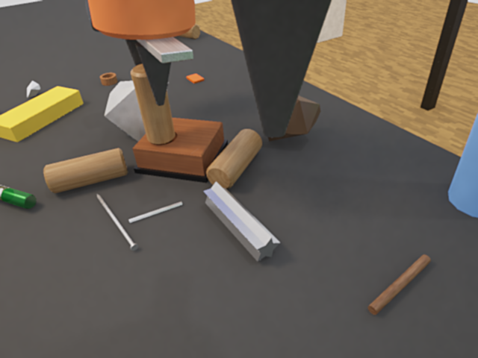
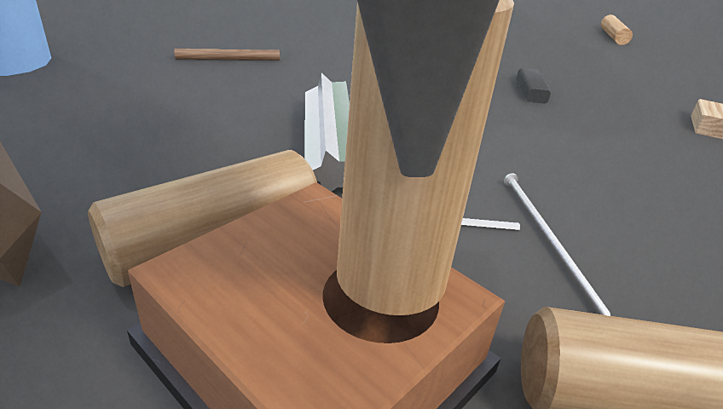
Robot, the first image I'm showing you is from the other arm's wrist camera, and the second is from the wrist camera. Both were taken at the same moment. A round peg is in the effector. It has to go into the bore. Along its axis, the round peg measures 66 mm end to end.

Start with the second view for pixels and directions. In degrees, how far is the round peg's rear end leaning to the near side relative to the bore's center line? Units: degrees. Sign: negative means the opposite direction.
-1.1
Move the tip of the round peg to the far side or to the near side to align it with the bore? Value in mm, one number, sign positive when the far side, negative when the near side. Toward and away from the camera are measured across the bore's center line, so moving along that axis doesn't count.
-3.8
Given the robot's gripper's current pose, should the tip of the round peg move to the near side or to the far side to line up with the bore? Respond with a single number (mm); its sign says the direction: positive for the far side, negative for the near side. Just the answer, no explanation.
-3.8
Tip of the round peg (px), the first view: (161, 137)
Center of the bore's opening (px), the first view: (162, 137)
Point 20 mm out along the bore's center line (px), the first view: (158, 117)
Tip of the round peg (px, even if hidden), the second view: (390, 280)
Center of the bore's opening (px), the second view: (380, 296)
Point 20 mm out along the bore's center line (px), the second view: (390, 228)
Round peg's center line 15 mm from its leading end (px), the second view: (398, 229)
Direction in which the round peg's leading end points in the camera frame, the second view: [-0.08, 0.82, 0.56]
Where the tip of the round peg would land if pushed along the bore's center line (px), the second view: (389, 286)
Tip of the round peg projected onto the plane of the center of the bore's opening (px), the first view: (161, 139)
